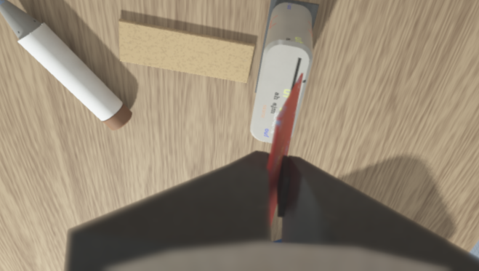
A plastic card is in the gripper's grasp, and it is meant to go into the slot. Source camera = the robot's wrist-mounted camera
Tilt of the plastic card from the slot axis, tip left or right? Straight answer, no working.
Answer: Right
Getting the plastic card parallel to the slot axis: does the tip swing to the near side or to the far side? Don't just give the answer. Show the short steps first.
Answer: If it were straight, the plastic card would be seen about 40° from end-on
It's seen about 16° from end-on
Its tail end leans 40 - 16 = 24° to the near side, so its tip points to the far side
Answer: Near side
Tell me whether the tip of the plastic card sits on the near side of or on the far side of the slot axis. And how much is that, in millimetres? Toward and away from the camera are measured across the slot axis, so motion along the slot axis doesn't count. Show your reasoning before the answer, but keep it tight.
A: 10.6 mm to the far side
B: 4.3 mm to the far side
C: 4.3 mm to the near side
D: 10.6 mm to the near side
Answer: Tip at [290, 133], slot at [289, 101]
Gap along the axis ≈ 38.8 mm
Pushed straight in, it lands at [293, 85]
Its miss has a component of 16.6 px to the near side
Scale that way ≈ 1.56 px/mm
Offset = 16.6 / 1.56 = 10.6 mm
Answer: D
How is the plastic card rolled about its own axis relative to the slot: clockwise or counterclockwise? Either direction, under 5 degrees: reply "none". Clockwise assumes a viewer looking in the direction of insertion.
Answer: none
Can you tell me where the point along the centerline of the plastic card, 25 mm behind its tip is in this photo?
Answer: [285, 150]
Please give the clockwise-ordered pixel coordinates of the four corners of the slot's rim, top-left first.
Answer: [298, 59], [301, 59], [282, 138], [279, 137]
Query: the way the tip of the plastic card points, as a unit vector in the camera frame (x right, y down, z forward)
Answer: [0.13, -0.16, 0.98]
